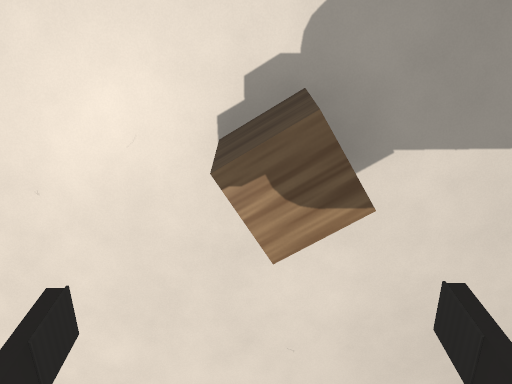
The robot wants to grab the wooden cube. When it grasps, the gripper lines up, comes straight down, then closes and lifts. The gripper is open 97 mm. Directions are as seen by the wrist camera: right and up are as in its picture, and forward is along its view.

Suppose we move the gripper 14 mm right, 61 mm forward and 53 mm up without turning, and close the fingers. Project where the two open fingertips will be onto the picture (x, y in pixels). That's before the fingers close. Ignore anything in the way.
[172, 140] and [408, 137]

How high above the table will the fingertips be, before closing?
26 mm

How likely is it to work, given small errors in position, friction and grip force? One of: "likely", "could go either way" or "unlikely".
could go either way

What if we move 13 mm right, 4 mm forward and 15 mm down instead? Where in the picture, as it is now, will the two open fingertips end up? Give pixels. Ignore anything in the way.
[128, 360] and [479, 355]

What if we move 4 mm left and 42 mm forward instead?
[112, 278] and [378, 275]
